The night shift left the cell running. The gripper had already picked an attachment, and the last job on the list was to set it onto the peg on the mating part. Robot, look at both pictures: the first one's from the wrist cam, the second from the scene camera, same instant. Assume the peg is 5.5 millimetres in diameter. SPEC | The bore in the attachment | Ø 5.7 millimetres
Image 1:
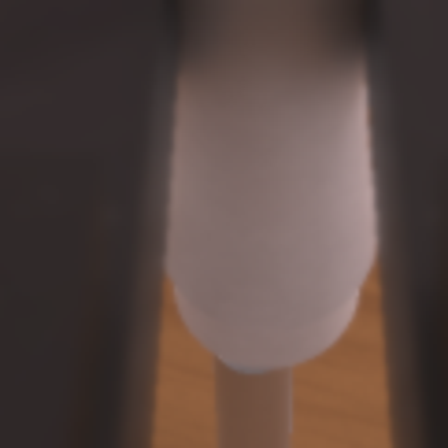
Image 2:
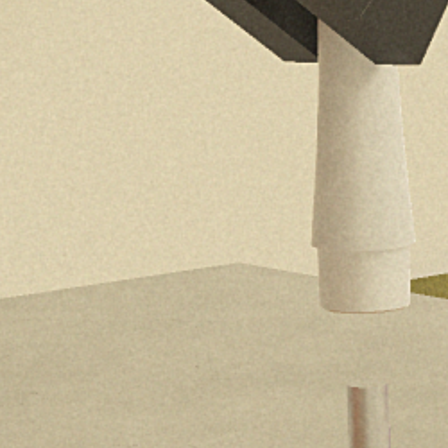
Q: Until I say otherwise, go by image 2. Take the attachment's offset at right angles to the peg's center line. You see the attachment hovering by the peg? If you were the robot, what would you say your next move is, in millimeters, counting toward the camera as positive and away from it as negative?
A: -1 mm
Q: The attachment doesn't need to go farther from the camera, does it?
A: Yes, it does.
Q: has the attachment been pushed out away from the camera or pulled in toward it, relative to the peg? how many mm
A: pulled in toward the camera, 1 mm
